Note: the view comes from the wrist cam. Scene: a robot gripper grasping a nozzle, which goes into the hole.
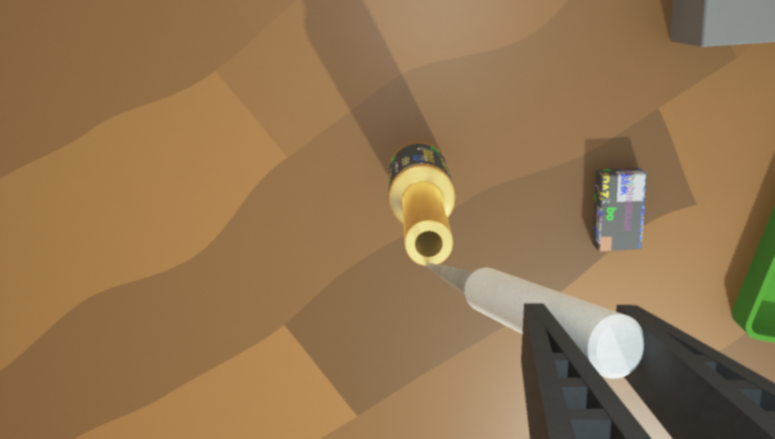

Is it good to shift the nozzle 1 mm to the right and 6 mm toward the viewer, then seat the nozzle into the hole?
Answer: No. Swing the nozzle's rear end 18° to the left and 12° away from the viewer, pivoting on its leading end. Then make that move, and slide it straight in.

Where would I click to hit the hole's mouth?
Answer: (428, 244)

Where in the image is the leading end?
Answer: (427, 264)

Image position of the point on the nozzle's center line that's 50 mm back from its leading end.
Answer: (495, 294)

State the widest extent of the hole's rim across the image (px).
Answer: 28 px

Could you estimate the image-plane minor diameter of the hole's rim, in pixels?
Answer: 26 px

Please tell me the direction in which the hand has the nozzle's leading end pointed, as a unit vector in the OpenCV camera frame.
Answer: [-0.26, -0.07, 0.96]

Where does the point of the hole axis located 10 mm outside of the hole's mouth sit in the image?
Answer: (430, 256)

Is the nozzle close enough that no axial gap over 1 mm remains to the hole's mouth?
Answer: Yes

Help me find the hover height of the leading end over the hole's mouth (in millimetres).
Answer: 0 mm

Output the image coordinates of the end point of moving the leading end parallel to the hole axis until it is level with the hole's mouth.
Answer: (427, 264)

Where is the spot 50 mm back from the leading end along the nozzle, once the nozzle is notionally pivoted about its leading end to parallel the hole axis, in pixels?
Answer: (438, 346)

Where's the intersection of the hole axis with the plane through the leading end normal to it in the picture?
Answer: (428, 244)
